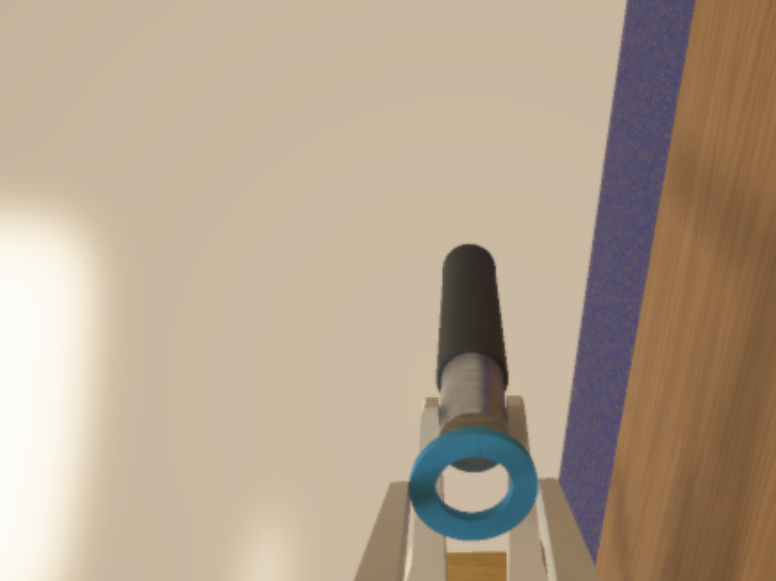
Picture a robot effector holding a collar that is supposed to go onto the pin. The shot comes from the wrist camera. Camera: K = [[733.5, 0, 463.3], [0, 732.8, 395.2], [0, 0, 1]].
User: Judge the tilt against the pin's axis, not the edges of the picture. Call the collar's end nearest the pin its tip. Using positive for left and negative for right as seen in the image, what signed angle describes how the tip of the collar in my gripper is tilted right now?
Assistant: 3°
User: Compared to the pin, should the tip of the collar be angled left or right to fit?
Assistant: Right.
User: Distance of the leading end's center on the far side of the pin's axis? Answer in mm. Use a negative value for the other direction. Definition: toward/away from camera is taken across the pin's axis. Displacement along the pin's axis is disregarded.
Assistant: +6
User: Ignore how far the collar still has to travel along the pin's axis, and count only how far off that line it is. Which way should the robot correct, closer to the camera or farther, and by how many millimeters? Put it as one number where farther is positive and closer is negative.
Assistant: -6 mm
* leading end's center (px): (473, 481)
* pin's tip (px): (474, 443)
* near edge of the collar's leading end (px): (471, 426)
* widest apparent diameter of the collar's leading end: 127 px
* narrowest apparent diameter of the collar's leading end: 104 px
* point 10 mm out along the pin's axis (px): (474, 463)
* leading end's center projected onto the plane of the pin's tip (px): (472, 460)
